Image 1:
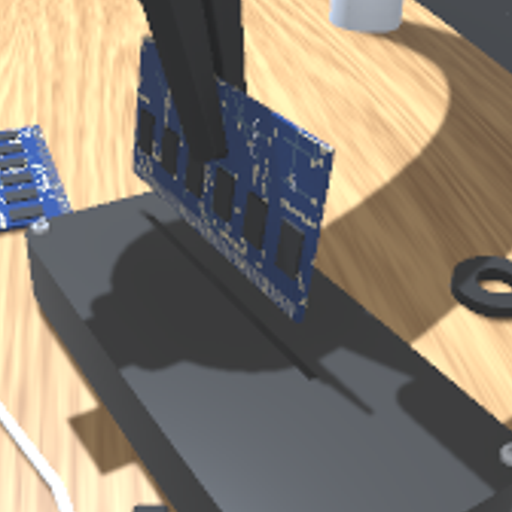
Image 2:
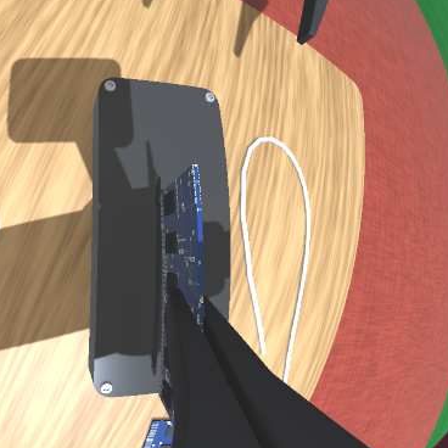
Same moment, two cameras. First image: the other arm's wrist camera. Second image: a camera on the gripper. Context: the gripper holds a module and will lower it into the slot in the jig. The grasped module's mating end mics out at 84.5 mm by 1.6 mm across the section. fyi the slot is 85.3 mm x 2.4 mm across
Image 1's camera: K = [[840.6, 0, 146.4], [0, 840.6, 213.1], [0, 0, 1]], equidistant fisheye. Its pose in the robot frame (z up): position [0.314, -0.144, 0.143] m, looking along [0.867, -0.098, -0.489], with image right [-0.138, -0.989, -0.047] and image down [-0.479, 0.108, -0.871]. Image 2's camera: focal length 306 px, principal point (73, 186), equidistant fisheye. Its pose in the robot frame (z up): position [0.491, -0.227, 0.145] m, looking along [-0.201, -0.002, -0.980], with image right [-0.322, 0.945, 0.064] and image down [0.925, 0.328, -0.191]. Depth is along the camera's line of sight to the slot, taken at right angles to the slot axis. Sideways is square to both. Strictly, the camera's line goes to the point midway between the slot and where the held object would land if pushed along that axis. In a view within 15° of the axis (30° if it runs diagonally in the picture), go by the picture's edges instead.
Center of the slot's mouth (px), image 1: (219, 285)
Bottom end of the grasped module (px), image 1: (205, 236)
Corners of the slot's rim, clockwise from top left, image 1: (146, 218), (153, 215), (315, 374), (306, 377)
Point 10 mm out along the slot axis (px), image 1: (219, 252)
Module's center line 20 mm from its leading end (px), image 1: (213, 166)
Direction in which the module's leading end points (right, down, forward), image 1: [-0.07, 0.89, 0.46]
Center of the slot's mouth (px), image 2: (158, 274)
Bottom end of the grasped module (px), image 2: (164, 299)
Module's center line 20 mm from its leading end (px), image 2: (178, 307)
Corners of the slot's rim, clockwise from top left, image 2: (155, 178), (160, 179), (156, 364), (151, 365)
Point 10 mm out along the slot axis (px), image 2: (167, 276)
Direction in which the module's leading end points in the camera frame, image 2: [0.06, 0.22, 0.97]
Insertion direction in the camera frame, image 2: [-0.06, 0.19, 0.98]
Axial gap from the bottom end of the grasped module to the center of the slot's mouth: 9.9 mm
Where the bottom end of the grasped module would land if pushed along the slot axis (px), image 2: (156, 295)
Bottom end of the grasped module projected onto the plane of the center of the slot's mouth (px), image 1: (205, 268)
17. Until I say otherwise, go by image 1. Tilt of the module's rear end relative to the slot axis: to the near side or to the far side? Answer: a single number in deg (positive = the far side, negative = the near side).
2
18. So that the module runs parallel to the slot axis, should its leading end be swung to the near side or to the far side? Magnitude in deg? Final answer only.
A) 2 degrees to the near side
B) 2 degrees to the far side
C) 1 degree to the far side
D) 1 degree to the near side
B
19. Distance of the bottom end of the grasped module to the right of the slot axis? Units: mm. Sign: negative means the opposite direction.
-3.6
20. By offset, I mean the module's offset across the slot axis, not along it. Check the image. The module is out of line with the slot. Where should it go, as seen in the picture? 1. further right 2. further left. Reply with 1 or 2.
1
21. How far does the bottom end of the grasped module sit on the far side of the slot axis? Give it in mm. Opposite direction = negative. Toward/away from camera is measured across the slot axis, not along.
8.3
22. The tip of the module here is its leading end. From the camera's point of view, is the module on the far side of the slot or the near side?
The far side
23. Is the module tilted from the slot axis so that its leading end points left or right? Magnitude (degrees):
7 degrees left
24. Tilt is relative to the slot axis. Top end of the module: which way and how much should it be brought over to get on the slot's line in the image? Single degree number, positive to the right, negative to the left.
-7°
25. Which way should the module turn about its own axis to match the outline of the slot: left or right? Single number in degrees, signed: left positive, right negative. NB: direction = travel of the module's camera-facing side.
1
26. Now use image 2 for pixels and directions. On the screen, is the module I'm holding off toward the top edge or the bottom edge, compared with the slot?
bottom
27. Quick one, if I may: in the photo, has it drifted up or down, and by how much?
Down, 8.7 mm
